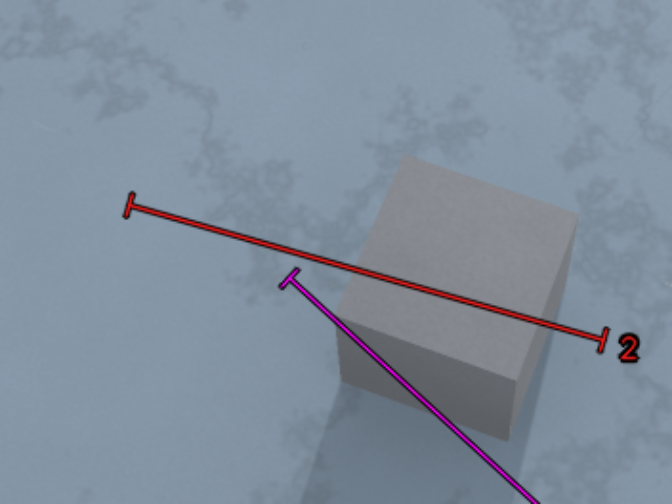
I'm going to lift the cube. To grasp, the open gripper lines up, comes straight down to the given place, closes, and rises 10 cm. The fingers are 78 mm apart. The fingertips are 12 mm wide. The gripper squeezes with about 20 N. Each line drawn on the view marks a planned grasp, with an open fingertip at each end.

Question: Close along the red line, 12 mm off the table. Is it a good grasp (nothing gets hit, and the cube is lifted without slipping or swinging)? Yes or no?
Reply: Yes
